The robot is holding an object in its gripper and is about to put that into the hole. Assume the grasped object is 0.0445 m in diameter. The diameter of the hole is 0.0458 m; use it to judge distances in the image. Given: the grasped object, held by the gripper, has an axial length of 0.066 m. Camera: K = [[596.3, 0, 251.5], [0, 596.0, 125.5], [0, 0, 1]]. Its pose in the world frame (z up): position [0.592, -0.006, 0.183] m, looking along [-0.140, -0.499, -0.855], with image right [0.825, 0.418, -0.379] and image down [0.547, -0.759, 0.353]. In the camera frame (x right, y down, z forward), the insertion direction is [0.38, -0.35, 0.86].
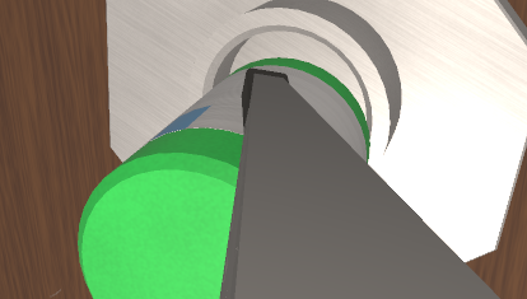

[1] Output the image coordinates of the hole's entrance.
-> x=282, y=114
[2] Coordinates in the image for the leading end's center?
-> x=285, y=138
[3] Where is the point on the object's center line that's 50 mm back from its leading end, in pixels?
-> x=222, y=233
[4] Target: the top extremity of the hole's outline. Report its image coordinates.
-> x=284, y=33
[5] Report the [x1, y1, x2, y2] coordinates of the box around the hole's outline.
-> [208, 33, 364, 188]
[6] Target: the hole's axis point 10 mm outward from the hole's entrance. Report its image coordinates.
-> x=269, y=126
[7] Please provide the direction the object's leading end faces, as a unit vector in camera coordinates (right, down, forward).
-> [0.29, -0.34, 0.90]
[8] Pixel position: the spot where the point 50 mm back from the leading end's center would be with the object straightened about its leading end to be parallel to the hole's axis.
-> x=199, y=234
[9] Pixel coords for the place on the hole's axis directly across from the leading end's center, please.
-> x=271, y=125
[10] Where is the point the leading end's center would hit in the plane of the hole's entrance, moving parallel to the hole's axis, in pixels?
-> x=296, y=126
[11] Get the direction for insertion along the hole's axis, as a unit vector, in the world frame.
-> [0.00, 0.00, -1.00]
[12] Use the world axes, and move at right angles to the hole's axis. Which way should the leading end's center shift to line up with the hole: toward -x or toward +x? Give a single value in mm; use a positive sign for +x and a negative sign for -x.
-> -5.0
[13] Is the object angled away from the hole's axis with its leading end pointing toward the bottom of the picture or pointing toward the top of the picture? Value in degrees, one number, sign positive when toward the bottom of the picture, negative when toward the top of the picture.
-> 2
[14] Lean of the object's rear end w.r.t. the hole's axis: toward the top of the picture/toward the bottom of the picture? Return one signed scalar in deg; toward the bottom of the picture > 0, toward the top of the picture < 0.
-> -2
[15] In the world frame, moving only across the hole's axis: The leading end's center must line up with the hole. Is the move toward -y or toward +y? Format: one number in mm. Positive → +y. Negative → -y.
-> 0.9
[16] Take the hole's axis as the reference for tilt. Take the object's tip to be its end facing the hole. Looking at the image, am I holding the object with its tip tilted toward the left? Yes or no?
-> Yes
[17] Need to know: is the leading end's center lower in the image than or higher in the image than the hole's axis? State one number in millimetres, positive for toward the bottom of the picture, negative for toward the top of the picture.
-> 3.0
